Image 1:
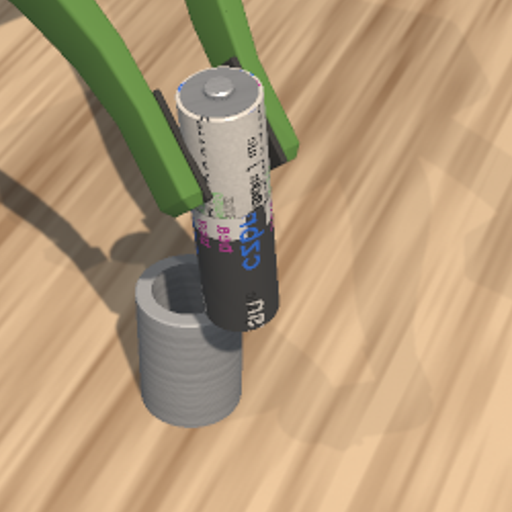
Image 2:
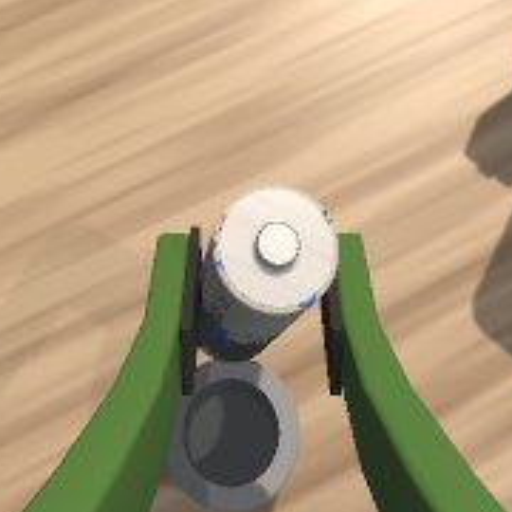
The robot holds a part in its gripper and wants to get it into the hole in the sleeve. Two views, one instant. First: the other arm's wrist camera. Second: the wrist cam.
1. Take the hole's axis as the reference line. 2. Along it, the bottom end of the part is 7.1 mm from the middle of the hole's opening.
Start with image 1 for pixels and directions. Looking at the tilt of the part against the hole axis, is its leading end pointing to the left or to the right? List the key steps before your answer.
Leading end at (242, 305)
50 mm back along its center line: (219, 91)
If it were straight, that would be at (245, 80)
The difference has a component of 26.9 px to the left
At about 6.18 px/mm, that's 26.9 / 6.18 = 4.4 mm
Its tail end leans asin(4.4 / 50) = 5° that way, so its leading end points to the right
=> right

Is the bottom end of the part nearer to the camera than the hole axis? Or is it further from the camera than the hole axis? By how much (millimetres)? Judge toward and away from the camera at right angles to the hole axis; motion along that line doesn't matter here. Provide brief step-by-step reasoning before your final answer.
Leading end at (242, 305), hole at (189, 288)
Gap along the axis ≈ 7.1 mm
Pushed straight in, it lands at (241, 332)
Its miss has a component of 43.6 px nearer to the camera
Scale that way ≈ 3.5 px/mm
Offset = 43.6 / 3.5 = 12.5 mm
=> 12.5 mm nearer

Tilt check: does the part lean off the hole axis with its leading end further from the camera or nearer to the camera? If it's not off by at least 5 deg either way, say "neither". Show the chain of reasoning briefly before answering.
If it were straight, the part would be seen about 47° from end-on
It's seen about 44° from end-on
Its tail end leans 47 - 44 = 3° nearer to the camera, so its leading end points further from the camera
=> neither
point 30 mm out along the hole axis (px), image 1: (186, 167)
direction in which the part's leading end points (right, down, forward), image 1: [0.07, 0.67, 0.73]
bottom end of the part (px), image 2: (231, 314)
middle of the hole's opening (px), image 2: (231, 431)
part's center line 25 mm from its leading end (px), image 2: (250, 285)
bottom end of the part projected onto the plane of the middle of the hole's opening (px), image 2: (231, 321)

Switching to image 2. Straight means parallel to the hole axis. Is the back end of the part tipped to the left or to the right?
right

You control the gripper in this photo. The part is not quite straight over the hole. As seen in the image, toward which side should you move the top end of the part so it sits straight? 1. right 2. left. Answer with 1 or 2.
2
